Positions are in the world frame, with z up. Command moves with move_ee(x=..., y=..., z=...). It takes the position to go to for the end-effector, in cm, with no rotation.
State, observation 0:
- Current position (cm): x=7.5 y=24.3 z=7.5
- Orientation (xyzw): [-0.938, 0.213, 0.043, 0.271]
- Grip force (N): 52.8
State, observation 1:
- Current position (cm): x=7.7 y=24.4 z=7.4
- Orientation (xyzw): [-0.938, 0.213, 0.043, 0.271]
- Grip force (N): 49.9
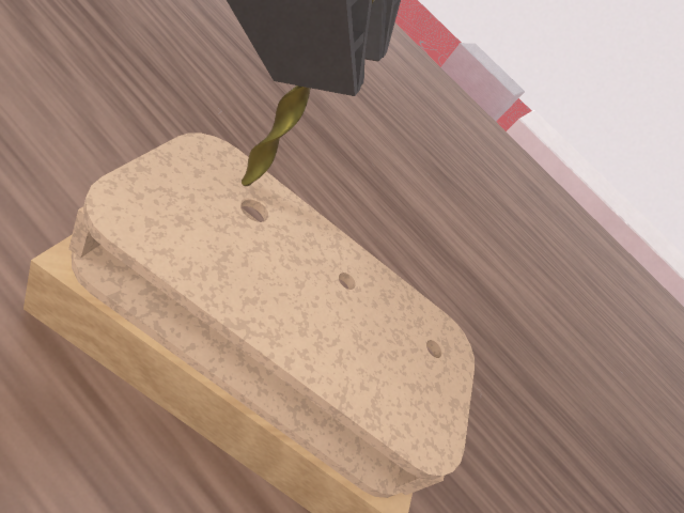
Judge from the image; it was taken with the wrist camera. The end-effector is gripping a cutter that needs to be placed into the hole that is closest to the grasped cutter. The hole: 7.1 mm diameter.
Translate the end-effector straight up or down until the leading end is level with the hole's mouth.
move_ee(x=7.7, y=24.4, z=7.2)
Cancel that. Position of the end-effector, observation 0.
x=7.5 y=24.3 z=7.5
